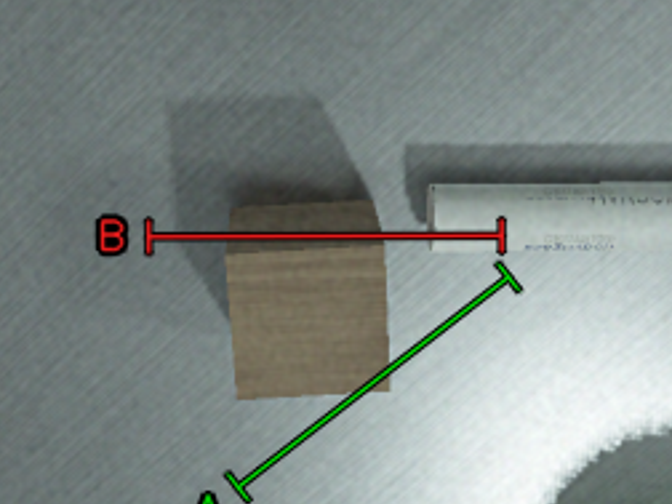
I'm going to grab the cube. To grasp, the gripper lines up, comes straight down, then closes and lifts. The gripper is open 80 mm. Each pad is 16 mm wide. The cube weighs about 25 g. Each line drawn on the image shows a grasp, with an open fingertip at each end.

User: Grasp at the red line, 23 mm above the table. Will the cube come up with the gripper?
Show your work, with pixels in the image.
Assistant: Open fingertips: (148, 236) and (501, 235)
Way in: clear.
The fingers overlap it by 12 mm from their tips.
Width at the pads: 34 mm
Once gripped, the pads press on it head-on.
Weight: about 25 g
Center of mass: (307, 296), 15 mm horizontally from the middle of where it's gripped
The pads can hold that.
Answer: Yes
